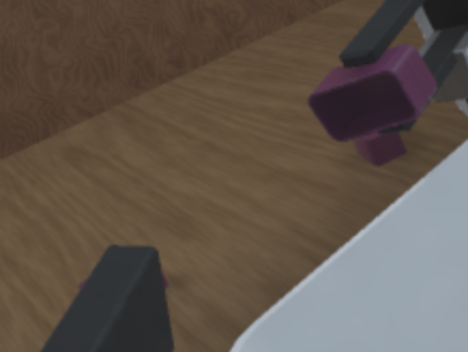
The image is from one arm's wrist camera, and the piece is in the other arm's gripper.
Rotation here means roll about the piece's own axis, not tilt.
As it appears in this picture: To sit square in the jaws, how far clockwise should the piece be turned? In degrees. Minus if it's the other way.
8
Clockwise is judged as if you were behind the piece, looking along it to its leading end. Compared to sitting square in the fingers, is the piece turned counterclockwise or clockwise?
clockwise
